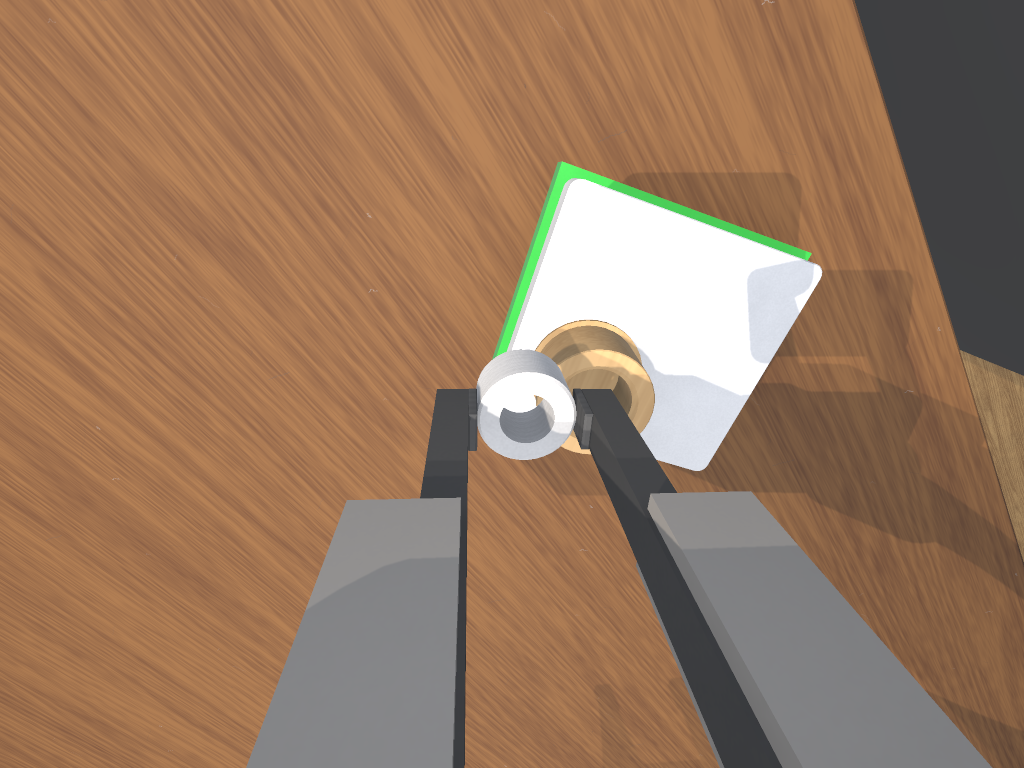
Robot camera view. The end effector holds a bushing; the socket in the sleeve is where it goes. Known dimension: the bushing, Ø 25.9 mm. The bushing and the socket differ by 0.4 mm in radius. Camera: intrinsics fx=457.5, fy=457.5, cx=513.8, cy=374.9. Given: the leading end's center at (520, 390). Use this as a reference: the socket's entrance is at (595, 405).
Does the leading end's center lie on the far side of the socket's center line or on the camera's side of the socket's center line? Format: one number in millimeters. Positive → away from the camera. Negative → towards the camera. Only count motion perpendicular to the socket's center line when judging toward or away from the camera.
-23.4

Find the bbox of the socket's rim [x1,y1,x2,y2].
[558, 371, 633, 437]

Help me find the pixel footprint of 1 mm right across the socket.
2.8

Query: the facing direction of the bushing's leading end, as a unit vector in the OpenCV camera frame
[-0.09, -0.41, 0.91]

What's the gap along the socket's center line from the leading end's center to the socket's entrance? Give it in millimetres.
25.5 mm

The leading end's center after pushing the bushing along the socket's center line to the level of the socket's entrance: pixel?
(520, 357)
